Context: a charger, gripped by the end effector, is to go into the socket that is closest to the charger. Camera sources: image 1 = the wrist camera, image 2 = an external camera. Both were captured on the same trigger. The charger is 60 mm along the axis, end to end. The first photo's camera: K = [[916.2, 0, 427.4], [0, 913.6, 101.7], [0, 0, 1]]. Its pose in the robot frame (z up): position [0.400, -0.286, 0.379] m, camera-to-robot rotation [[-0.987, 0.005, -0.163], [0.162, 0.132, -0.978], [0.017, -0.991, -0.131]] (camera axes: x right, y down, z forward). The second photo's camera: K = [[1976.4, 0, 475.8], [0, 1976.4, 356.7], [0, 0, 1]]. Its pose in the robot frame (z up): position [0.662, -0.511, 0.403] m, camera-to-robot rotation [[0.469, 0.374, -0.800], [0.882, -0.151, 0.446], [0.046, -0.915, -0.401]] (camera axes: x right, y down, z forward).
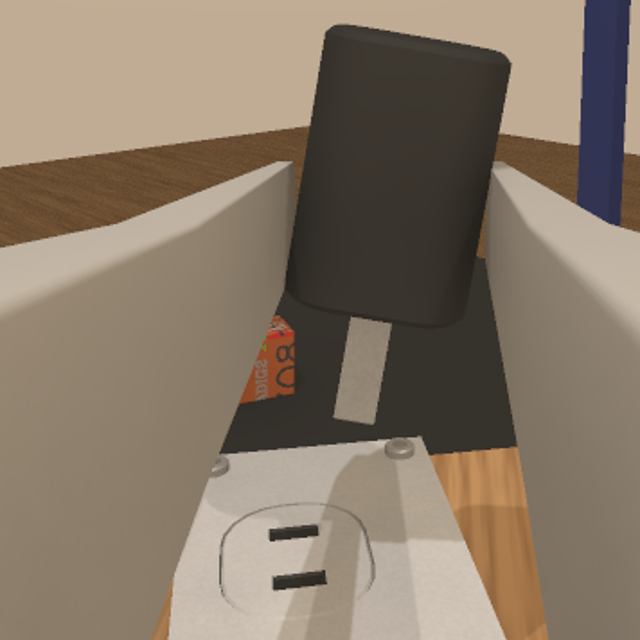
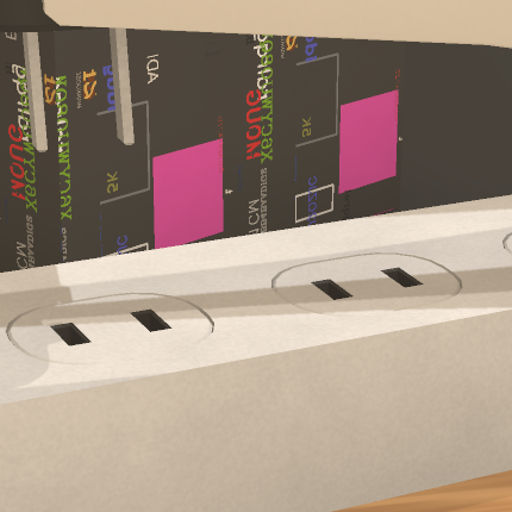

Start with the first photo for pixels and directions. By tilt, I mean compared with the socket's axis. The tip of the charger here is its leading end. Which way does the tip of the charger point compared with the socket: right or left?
Left

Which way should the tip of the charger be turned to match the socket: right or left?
Right

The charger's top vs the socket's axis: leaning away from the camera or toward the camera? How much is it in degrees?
away, 0.4°

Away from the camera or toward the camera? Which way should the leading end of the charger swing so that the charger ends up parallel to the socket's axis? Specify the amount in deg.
away, 0.4°

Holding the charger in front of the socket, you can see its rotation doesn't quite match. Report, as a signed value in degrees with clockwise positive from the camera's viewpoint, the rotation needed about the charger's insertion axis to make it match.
-12.2 degrees

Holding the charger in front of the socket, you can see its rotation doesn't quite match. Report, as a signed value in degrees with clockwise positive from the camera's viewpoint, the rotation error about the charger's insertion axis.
+12.2 degrees

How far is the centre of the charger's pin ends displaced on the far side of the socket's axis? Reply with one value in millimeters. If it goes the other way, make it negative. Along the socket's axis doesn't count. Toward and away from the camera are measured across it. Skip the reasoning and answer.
0.8

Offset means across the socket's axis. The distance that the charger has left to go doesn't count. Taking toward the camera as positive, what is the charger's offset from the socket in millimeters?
-0.8 mm

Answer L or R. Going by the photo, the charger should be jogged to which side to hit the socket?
L

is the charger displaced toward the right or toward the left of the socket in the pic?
toward the right
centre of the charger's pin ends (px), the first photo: [356, 402]
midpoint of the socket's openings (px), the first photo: [296, 555]
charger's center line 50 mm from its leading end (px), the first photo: [409, 99]
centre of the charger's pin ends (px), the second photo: [83, 145]
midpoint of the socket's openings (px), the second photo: [111, 327]
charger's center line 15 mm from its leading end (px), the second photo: [75, 44]
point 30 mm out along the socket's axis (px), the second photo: [105, 135]
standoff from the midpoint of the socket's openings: 25.5 mm
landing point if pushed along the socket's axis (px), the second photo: [88, 304]
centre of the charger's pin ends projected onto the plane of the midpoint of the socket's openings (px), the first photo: [355, 549]
